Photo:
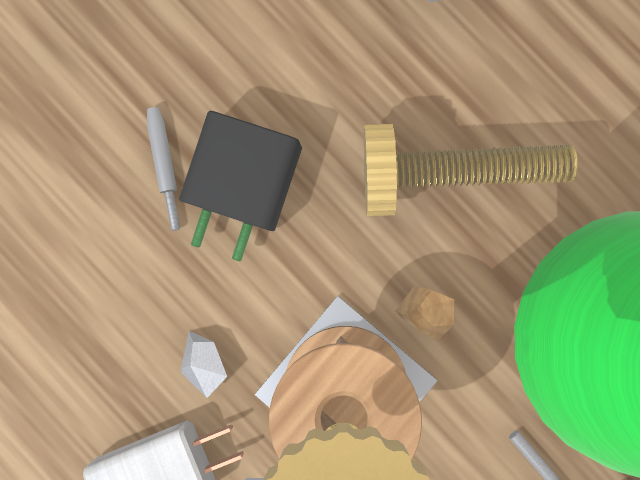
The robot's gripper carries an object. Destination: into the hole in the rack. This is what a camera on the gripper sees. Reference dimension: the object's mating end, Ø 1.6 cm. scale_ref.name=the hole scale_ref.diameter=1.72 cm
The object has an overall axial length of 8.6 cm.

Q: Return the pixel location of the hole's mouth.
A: [343, 420]
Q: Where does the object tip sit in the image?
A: [343, 446]
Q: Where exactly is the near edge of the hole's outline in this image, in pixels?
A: [344, 396]
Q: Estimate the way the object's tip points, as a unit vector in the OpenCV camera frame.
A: [0.03, 0.12, 0.99]
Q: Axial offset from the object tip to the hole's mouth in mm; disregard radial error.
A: Hard to tell when looking along the axis: roughly 10 to 35 mm. A look from the side would settle it.
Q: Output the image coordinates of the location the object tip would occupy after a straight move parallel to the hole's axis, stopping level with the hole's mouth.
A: [343, 427]
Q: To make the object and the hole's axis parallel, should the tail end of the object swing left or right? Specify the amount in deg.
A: 1° left
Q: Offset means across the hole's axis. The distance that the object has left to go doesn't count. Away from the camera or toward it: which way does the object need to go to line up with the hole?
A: toward
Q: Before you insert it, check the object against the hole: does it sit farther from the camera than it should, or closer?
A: Farther
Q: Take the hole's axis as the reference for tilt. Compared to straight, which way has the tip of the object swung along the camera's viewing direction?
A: Away from the camera
